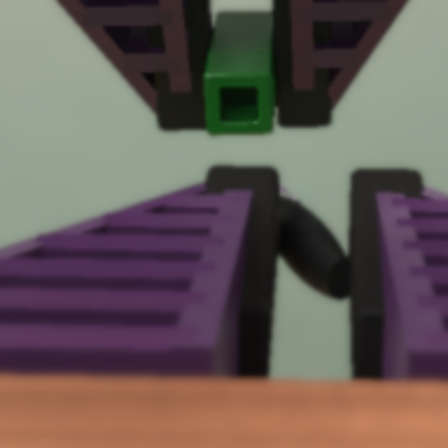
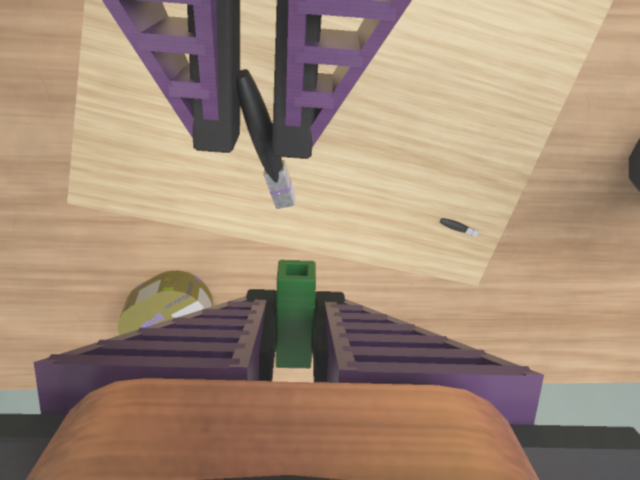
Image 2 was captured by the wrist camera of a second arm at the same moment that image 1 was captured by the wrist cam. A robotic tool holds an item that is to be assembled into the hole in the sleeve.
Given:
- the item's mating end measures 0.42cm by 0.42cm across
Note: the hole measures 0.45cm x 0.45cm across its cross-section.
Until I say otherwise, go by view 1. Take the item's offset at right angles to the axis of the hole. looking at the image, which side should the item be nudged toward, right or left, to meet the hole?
left
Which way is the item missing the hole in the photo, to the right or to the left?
It's missing it to the right.
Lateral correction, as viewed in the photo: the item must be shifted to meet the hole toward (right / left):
Left
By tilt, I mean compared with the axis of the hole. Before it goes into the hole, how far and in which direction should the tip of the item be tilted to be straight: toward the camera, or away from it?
12° toward the camera
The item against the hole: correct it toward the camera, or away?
toward the camera
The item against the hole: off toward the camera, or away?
away
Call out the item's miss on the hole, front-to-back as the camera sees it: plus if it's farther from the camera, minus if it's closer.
+5.9 mm
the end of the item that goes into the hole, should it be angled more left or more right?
right
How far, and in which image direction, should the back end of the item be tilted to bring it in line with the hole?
15° to the left
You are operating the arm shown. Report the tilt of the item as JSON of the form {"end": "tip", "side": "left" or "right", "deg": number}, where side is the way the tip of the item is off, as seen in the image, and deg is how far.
{"end": "tip", "side": "left", "deg": 15}
